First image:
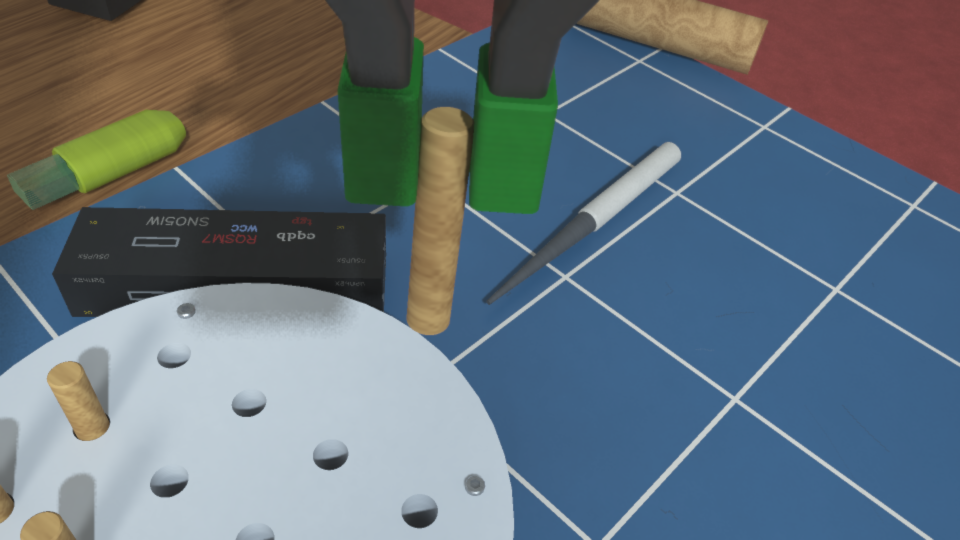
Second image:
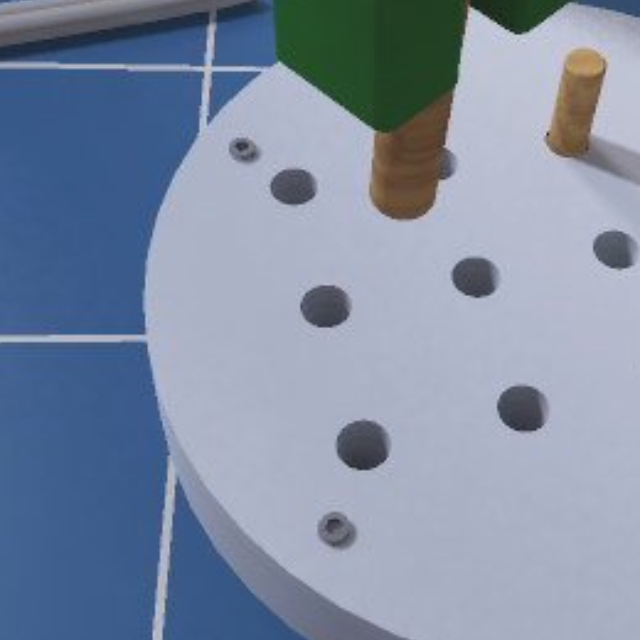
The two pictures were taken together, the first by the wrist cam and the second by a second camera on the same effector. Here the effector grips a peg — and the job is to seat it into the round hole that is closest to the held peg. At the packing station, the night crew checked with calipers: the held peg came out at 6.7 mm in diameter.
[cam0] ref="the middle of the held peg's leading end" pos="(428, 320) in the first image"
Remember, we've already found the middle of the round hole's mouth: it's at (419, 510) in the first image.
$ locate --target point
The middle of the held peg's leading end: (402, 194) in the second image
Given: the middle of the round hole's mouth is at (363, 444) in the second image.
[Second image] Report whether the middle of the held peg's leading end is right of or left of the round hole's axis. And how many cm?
right, 0.23 cm
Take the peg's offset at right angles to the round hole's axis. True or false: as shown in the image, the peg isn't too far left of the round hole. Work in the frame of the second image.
True
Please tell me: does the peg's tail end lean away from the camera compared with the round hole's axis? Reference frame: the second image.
no
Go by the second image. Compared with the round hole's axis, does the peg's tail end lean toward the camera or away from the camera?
toward
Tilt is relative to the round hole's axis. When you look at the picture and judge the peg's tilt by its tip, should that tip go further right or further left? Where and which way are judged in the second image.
The tip should go further right.
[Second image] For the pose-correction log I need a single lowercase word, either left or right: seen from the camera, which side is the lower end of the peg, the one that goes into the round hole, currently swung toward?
left
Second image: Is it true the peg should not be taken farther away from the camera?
No
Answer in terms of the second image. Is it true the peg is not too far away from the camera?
Yes
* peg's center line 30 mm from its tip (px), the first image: (444, 159)
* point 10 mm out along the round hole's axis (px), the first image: (420, 486)
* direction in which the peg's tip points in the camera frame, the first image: [-0.12, 0.74, 0.67]
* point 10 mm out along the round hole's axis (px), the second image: (365, 408)
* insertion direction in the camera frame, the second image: [-0.11, 0.64, 0.76]
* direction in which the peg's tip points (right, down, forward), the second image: [-0.14, 0.58, 0.81]
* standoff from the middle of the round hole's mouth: 5.69 cm
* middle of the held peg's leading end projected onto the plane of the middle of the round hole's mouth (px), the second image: (379, 457)
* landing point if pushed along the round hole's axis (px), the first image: (419, 497)
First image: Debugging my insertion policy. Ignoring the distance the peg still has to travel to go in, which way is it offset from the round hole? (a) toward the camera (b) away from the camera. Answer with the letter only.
b
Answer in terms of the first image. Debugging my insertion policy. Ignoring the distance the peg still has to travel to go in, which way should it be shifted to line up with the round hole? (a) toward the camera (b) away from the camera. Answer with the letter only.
a
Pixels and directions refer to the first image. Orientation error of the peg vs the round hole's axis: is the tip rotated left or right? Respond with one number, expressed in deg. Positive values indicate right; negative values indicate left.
-2
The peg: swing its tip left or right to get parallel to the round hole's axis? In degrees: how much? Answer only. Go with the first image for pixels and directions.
right, 2°
